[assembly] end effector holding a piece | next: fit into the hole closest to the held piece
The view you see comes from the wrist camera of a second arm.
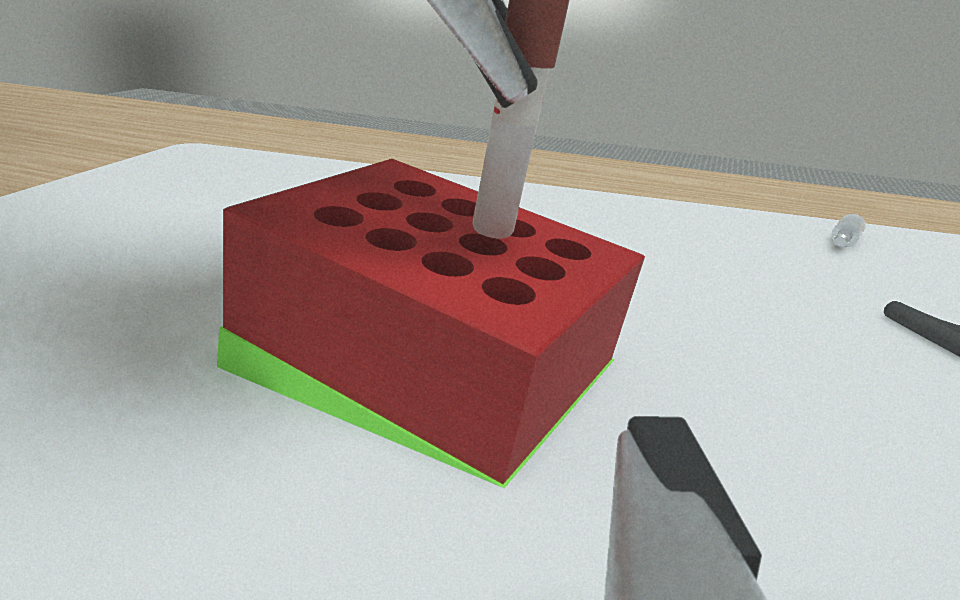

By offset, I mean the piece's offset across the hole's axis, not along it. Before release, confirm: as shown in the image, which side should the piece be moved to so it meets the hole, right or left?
Left
